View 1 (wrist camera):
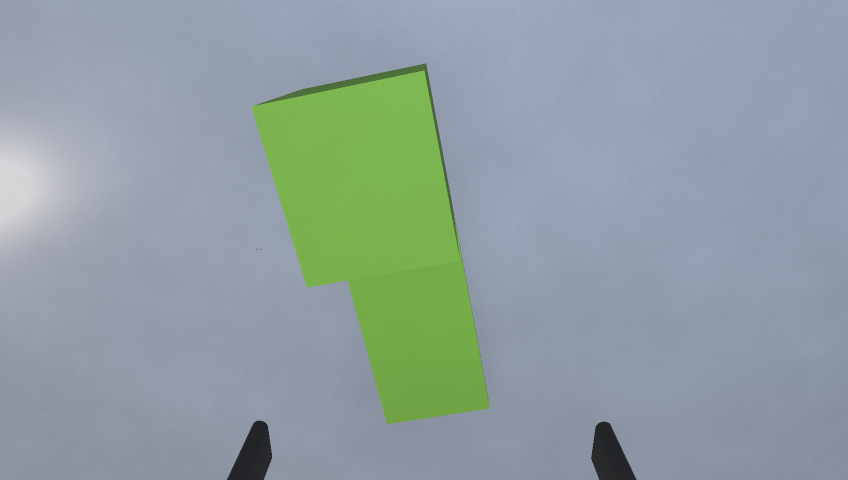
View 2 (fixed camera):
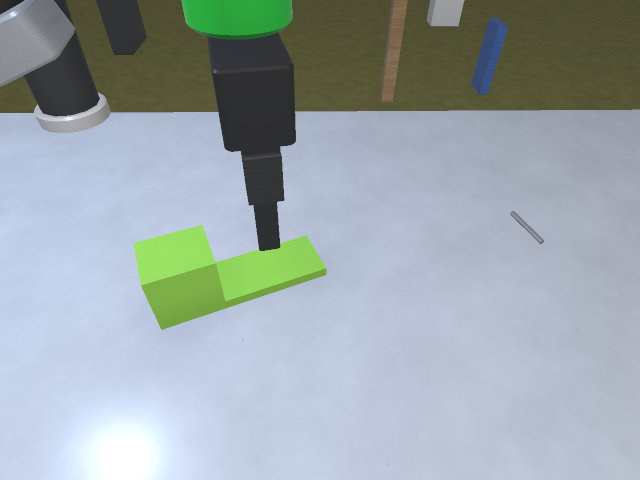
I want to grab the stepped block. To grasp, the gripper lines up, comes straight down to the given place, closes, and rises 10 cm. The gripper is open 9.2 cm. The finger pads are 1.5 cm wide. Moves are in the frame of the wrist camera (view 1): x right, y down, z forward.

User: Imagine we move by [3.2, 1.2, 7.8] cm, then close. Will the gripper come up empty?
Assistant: Yes

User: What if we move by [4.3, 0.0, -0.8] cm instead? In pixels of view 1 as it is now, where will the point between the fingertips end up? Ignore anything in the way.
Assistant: [590, 452]

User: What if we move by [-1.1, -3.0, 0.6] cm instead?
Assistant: [393, 333]

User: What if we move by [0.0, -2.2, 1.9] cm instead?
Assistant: [430, 350]
